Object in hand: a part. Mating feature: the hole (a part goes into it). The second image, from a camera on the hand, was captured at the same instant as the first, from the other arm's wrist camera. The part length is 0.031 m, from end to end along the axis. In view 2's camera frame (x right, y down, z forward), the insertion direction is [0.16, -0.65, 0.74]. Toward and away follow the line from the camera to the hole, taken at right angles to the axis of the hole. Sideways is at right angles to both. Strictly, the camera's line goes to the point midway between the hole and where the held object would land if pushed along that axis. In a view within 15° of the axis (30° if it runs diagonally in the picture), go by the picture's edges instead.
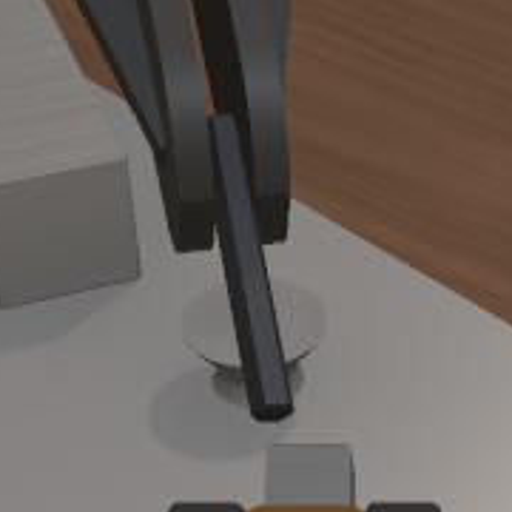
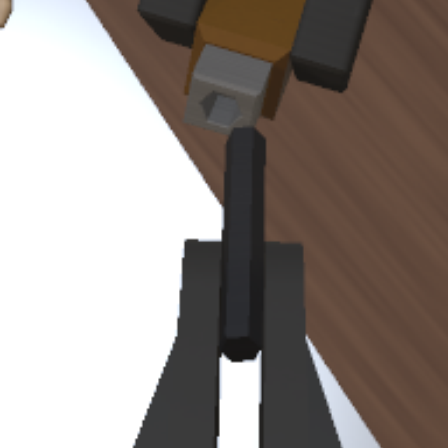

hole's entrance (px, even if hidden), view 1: [312, 457]
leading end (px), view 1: [273, 415]
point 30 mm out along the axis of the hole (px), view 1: [322, 167]
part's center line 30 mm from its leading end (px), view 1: [219, 131]
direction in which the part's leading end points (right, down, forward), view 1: [0.21, 0.93, -0.31]
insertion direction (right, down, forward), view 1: [0.00, 0.94, -0.34]
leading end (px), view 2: [245, 139]
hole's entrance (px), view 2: [220, 109]
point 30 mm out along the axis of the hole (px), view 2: [143, 294]
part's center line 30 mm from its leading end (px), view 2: [240, 342]
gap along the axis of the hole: 4 mm
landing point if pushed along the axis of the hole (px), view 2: [254, 117]
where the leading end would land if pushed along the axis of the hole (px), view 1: [271, 456]

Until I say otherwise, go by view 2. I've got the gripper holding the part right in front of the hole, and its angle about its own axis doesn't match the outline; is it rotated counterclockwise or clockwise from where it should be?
It's rotated 19° counterclockwise from where it should be.

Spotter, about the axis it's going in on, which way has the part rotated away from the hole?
Counterclockwise

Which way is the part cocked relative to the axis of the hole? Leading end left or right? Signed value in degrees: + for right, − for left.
-12

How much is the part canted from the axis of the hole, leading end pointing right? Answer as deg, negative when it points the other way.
-12

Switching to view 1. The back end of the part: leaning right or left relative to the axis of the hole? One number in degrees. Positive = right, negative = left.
-12

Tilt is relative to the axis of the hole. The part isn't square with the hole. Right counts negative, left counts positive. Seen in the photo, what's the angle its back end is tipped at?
12°

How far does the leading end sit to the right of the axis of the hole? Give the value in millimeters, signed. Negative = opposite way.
-4

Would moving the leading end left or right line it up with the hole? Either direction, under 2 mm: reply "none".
right
